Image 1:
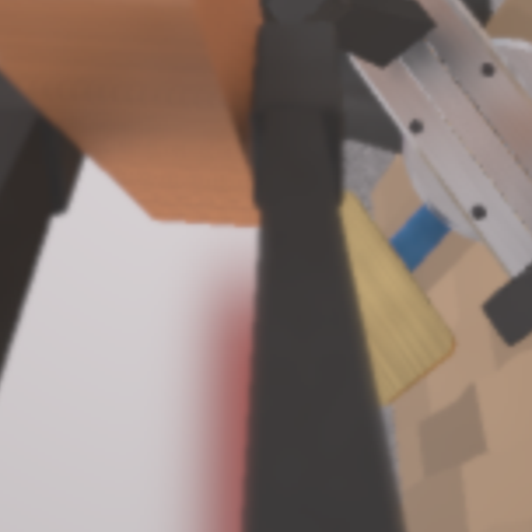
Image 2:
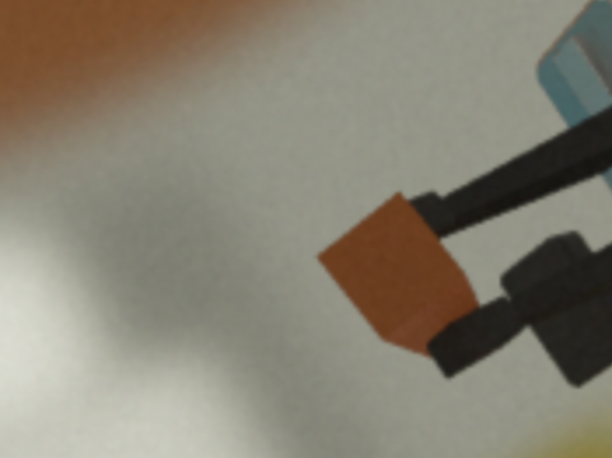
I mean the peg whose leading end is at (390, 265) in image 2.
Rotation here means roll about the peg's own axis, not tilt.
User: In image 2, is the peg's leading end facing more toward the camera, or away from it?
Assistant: Toward
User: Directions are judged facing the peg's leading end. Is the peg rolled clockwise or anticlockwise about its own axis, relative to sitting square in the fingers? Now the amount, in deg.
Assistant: 5° anticlockwise
